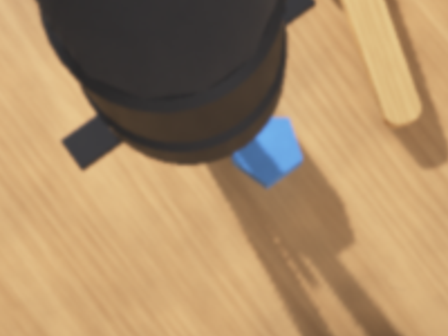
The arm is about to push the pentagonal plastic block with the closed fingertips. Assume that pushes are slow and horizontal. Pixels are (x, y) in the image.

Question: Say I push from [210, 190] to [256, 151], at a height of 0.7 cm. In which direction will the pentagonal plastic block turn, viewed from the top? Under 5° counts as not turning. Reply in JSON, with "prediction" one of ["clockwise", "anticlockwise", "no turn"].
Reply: {"prediction": "clockwise"}
